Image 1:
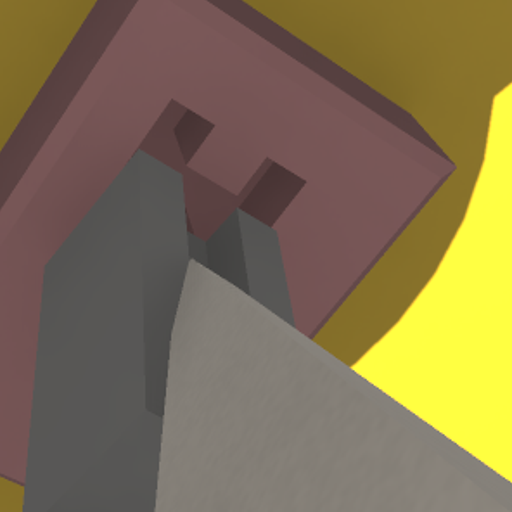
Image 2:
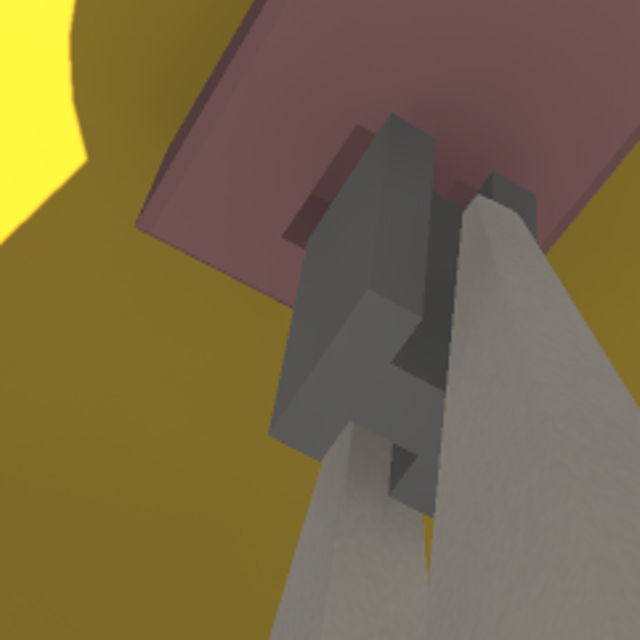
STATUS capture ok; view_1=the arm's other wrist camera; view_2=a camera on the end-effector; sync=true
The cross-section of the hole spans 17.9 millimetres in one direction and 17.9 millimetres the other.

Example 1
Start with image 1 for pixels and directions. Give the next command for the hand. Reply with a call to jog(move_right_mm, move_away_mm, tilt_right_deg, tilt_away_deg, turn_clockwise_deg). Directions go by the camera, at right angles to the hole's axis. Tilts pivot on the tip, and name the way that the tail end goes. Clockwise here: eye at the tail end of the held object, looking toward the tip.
jog(4.6, -1.7, 7, -6, -1)
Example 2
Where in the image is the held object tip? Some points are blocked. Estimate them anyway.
x=159, y=248
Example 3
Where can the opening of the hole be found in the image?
x=192, y=207
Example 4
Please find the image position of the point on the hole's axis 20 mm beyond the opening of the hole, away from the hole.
x=224, y=302
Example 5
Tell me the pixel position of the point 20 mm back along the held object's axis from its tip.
x=165, y=378
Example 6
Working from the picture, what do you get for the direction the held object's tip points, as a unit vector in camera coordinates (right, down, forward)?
[-0.02, -0.62, 0.78]
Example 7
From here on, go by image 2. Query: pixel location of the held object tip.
x=420, y=218
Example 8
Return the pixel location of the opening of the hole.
x=389, y=220
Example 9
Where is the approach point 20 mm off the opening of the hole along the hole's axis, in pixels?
x=363, y=337
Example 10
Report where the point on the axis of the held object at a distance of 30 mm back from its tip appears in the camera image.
x=407, y=370
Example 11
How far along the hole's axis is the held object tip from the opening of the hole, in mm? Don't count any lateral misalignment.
3.6 mm
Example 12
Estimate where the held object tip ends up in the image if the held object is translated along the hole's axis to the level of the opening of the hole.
x=424, y=199
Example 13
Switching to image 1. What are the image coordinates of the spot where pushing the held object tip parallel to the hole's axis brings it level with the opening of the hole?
x=155, y=233
